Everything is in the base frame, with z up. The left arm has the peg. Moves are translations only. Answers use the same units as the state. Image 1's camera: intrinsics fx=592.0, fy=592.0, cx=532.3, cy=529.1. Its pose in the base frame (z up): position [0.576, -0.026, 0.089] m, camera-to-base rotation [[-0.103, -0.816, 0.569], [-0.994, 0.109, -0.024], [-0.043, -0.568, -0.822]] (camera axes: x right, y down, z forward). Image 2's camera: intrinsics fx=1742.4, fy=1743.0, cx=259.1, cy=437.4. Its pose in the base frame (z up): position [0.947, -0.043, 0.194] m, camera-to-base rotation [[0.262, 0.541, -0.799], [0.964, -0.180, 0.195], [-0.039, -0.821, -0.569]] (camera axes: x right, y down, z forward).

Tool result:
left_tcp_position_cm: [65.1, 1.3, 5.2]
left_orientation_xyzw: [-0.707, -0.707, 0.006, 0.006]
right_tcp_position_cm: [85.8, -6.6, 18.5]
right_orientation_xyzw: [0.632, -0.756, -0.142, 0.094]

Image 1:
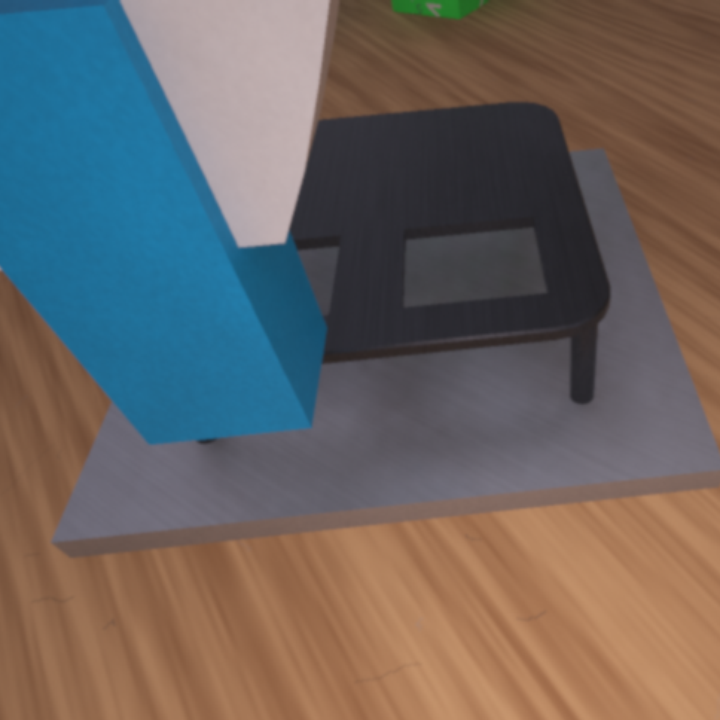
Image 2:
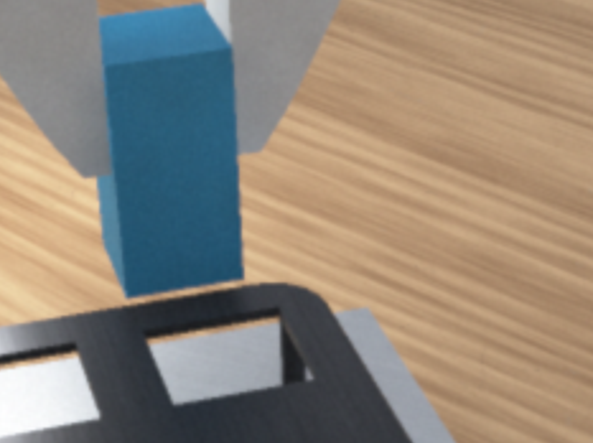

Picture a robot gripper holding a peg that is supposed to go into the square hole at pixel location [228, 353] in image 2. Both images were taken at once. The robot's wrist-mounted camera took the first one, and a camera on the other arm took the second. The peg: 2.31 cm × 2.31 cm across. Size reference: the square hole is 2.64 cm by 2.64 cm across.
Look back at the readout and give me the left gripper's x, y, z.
[65.1, 1.3, 5.2]
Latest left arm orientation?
[-0.707, -0.707, 0.006, 0.006]
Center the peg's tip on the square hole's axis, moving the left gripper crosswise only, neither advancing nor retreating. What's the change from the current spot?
[3.2, 0.3, 0.0]
